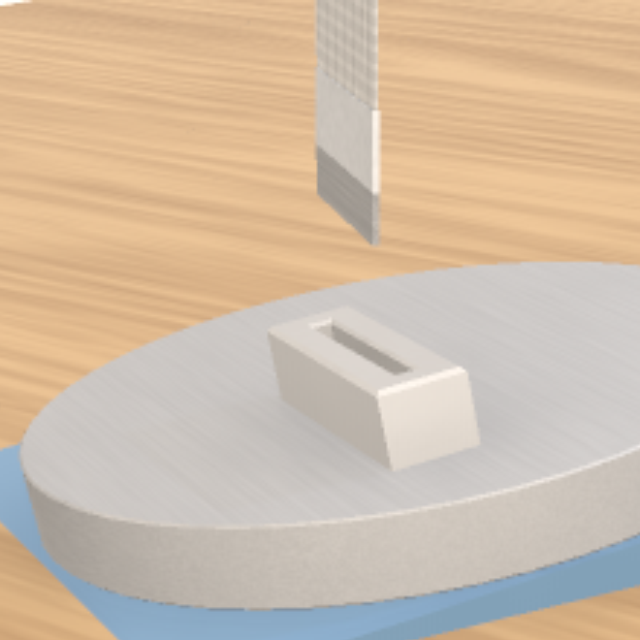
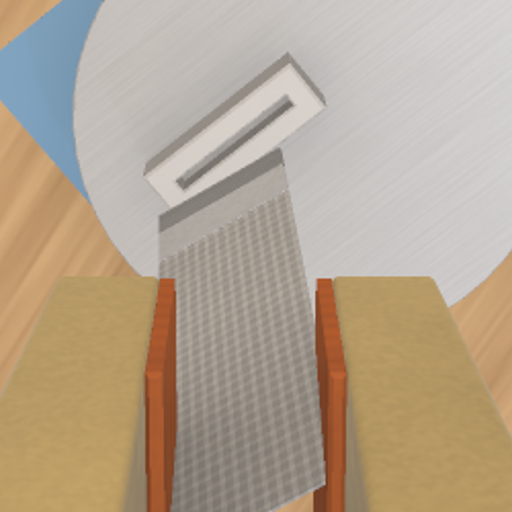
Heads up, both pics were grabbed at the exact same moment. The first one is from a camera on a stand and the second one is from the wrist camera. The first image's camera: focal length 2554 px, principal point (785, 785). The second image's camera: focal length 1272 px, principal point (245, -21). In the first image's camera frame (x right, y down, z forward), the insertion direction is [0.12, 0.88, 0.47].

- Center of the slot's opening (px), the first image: (362, 345)
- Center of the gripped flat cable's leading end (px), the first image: (346, 219)
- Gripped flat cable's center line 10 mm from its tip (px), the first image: (346, 88)
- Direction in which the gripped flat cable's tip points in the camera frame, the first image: [-0.07, 0.90, 0.43]
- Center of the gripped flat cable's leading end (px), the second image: (219, 183)
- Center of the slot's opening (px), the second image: (234, 144)
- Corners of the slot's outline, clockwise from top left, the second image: (175, 182), (285, 96), (293, 105), (183, 191)
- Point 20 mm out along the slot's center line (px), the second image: (232, 198)
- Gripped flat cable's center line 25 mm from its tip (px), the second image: (230, 306)
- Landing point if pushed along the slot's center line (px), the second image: (221, 155)
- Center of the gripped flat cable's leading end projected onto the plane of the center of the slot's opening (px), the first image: (373, 351)
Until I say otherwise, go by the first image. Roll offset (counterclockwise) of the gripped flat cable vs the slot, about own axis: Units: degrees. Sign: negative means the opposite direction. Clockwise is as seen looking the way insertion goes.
-7
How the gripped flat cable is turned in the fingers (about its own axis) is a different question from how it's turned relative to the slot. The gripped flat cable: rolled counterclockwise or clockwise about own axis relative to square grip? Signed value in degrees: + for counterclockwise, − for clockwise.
31
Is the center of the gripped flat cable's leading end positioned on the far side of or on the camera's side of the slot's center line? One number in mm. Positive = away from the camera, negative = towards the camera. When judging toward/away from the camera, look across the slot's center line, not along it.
-2.1
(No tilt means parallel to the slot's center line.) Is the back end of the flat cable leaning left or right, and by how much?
Right, 11°
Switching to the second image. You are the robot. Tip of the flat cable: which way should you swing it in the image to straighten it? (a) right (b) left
a
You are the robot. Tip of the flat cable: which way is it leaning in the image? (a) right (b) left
b
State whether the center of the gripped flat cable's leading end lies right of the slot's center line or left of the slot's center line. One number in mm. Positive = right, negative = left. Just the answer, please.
-1.6
